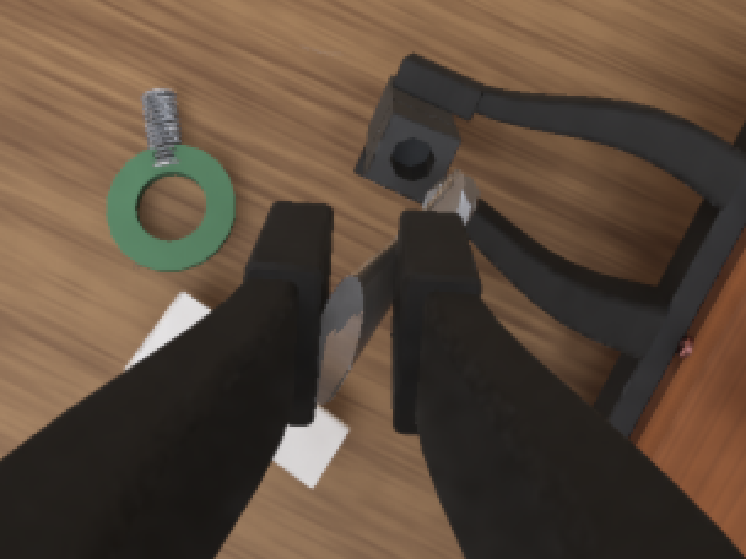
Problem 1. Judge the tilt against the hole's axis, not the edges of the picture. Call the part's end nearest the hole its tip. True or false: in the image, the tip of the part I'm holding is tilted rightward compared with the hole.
True
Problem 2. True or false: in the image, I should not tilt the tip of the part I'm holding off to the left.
False
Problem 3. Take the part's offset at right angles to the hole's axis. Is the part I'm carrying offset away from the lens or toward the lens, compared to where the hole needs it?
It's offset away from the lens.
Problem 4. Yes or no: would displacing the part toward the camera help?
Yes
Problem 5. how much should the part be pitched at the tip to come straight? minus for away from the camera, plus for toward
+10°
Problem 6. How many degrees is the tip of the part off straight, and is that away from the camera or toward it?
10°, away from the camera
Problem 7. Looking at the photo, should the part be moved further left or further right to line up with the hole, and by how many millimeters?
Further left, 7.1 mm
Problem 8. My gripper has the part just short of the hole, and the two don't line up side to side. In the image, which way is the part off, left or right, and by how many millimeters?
Right, 7.1 mm
